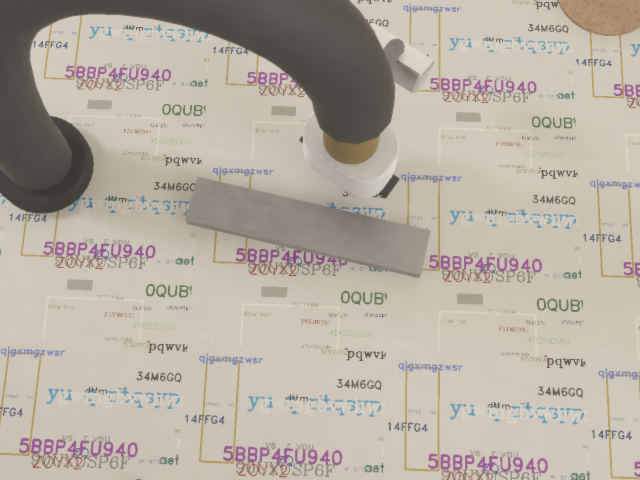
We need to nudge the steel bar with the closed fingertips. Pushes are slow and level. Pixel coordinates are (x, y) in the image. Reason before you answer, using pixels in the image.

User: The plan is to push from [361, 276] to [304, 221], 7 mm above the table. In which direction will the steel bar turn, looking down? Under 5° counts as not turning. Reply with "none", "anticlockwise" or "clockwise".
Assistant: Center of mass: [307, 227]
Looking along the push, its line passes 2 mm right of the center of mass.
The fingertip meets that side 59° from head-on, so it slides along it, and the force ends up right of the center of mass.
That turns it counterclockwise.
Answer: anticlockwise
